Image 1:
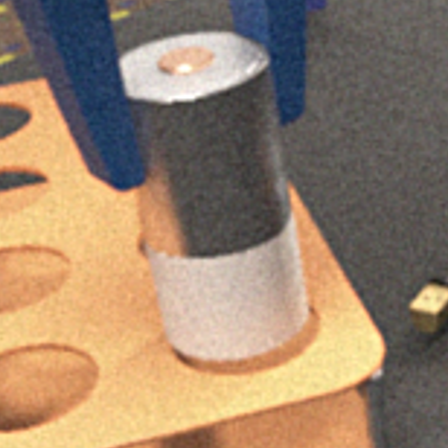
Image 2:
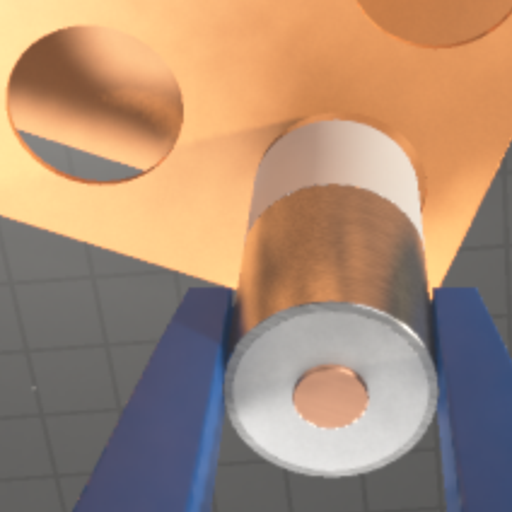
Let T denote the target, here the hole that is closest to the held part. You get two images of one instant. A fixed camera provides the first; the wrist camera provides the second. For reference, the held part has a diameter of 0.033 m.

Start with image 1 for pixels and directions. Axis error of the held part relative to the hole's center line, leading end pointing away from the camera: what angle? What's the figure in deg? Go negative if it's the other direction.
0
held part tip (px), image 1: (237, 320)
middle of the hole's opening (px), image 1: (245, 332)
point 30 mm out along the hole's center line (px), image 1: (224, 215)
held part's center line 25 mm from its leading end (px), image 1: (218, 223)
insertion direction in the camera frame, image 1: [0.10, 0.77, 0.63]
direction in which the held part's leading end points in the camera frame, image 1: [0.10, 0.77, 0.63]
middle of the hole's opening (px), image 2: (340, 189)
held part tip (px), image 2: (335, 193)
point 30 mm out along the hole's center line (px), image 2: (340, 272)
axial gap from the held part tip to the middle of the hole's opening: 3 mm
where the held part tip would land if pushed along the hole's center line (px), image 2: (335, 185)
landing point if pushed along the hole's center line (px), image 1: (239, 332)
